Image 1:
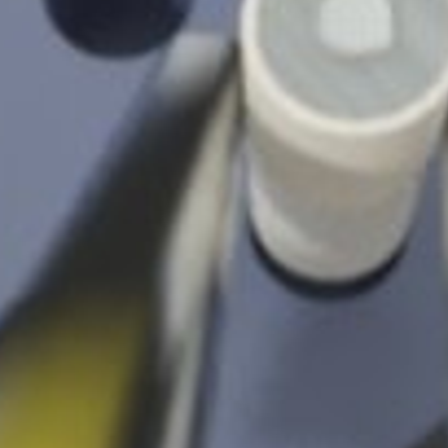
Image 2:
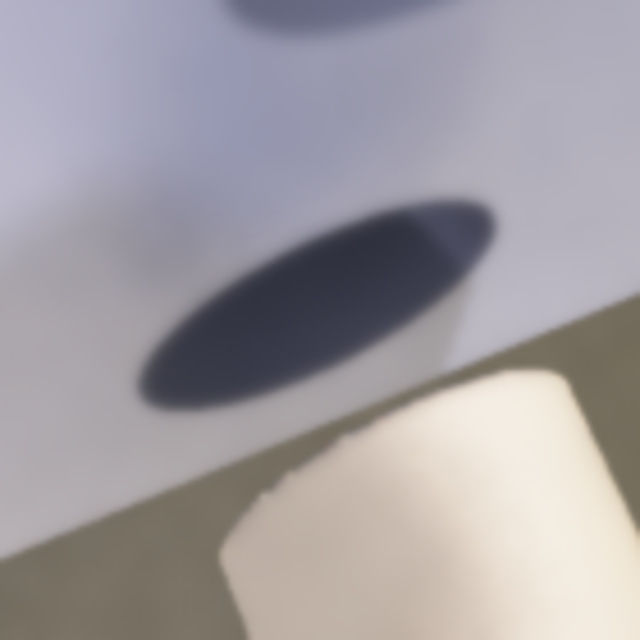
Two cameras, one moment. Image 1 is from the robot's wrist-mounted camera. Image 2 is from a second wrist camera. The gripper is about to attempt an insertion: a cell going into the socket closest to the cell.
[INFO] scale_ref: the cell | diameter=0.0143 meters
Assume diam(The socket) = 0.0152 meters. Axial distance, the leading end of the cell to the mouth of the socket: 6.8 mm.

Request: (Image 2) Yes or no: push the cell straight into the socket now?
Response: Yes. It's lined up and straight, so slide it straight in.
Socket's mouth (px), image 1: (328, 221)
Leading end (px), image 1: (331, 202)
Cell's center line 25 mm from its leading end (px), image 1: (341, 128)
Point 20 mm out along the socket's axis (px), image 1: (335, 169)
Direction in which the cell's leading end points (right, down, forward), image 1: [0.03, 0.27, 0.96]
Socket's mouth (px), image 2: (321, 307)
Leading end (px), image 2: (394, 465)
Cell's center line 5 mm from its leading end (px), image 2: (446, 587)
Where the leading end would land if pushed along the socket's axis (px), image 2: (326, 307)
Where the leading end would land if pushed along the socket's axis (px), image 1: (329, 218)
